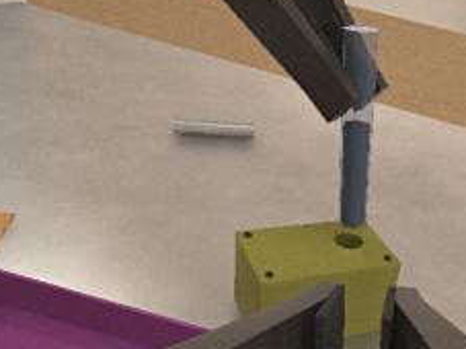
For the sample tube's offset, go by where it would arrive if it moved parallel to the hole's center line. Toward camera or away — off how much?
5.4 mm away from the camera.

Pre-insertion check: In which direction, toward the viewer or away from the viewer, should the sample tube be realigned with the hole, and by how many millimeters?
Toward the viewer, 5.4 mm

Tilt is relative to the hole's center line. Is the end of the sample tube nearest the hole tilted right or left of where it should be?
right

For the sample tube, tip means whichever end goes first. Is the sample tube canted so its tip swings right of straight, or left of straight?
Right

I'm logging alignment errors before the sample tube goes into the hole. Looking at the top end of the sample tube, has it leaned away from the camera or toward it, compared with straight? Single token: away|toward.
away
